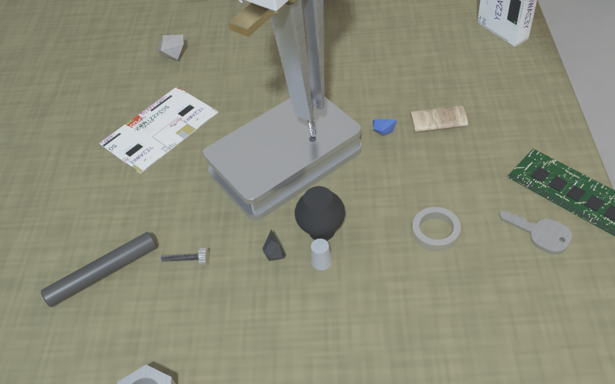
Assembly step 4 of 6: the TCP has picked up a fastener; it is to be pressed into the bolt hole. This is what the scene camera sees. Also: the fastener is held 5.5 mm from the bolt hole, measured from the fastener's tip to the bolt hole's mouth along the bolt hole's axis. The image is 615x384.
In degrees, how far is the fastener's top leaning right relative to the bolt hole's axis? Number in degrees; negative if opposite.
-2
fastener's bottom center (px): (313, 134)
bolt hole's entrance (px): (312, 138)
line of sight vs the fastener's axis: 42 degrees
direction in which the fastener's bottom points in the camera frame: [0.11, 0.60, 0.79]
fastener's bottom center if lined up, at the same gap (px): (311, 133)
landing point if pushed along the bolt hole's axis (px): (313, 139)
